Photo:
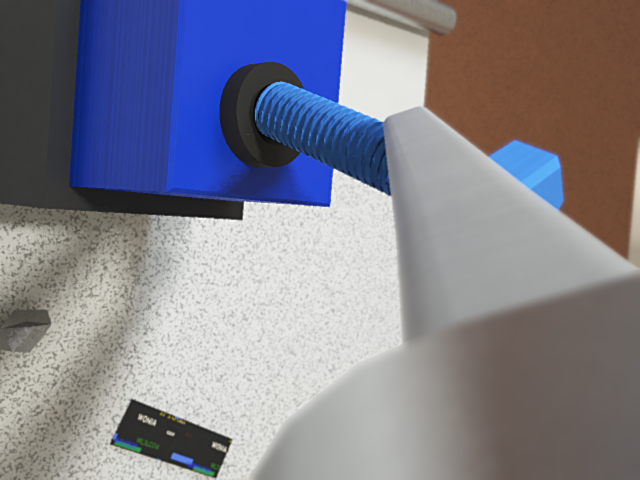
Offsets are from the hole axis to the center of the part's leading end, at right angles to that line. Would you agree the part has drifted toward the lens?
Yes

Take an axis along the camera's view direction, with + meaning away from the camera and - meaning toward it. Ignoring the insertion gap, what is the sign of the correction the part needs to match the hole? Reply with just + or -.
+

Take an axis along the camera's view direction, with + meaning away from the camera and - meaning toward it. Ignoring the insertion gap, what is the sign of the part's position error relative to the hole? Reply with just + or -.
-

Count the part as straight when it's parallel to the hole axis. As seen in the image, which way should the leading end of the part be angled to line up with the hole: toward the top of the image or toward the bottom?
bottom

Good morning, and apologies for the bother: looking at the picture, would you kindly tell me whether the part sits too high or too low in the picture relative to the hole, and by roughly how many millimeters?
Too high, by 1.7 mm
